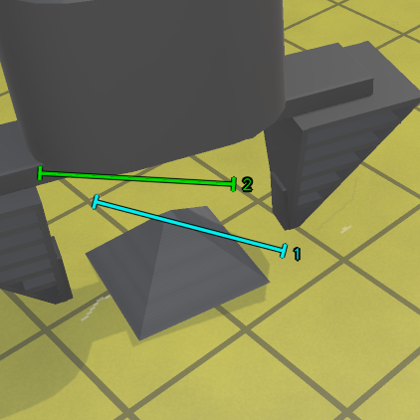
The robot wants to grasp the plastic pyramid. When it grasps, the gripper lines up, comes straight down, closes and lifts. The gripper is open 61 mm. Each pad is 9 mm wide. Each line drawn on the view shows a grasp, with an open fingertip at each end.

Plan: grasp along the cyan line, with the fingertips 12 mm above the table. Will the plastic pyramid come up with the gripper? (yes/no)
no
